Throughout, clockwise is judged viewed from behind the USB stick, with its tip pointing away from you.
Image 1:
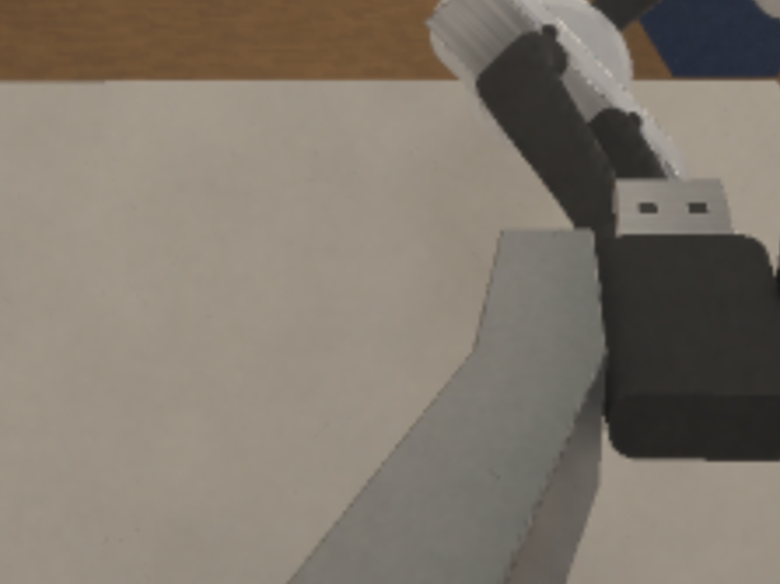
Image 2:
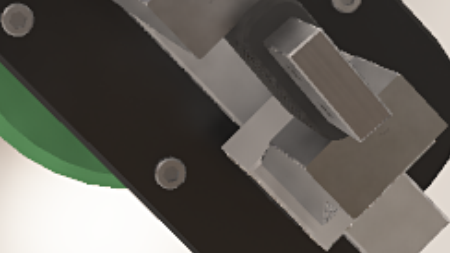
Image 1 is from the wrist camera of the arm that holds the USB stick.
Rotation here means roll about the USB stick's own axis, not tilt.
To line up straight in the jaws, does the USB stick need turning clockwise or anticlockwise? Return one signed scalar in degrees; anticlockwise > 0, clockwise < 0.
-3.3
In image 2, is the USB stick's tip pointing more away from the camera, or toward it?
toward
